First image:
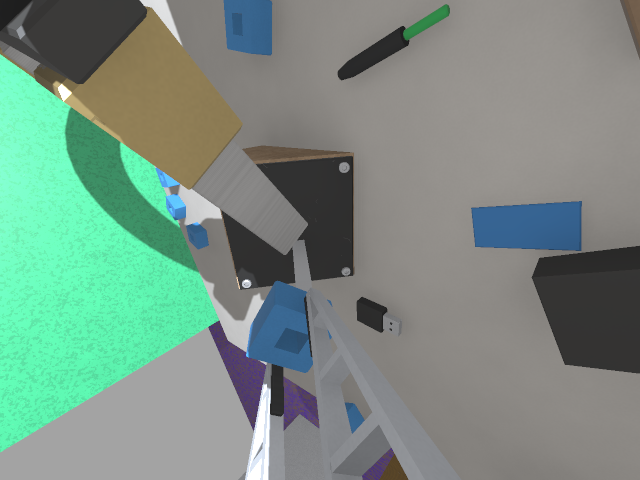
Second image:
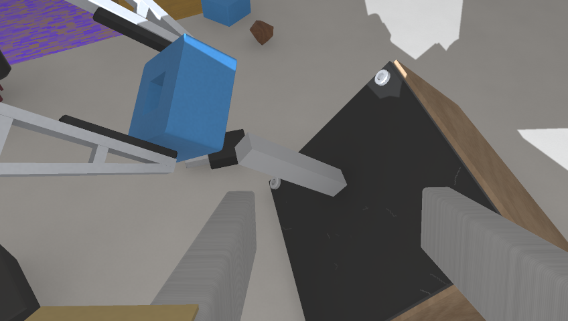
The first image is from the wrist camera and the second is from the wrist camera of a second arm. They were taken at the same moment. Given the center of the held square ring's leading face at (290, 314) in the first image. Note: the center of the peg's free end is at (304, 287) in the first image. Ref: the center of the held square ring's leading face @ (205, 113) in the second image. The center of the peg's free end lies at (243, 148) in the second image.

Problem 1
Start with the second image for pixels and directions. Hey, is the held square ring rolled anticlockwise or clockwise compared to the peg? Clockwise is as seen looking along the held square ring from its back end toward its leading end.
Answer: clockwise
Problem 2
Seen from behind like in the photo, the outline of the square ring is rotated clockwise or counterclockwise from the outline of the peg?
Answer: clockwise
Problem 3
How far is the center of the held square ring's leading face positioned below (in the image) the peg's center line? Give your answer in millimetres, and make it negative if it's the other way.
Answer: -5.7
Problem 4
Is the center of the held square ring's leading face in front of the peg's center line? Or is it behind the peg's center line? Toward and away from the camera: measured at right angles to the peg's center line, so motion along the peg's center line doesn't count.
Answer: in front
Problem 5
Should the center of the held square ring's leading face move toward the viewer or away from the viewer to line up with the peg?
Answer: away
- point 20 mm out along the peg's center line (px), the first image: (307, 314)
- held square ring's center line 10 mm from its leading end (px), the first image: (291, 330)
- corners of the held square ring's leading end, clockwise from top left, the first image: (276, 279), (332, 301), (303, 344), (249, 327)
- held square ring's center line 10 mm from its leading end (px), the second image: (173, 101)
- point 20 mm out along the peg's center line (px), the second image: (188, 127)
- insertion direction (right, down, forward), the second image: [0.76, 0.29, 0.59]
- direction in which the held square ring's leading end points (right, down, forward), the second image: [0.75, 0.26, 0.61]
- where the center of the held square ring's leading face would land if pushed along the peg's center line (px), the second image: (255, 134)
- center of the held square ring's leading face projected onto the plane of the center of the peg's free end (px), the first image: (289, 288)
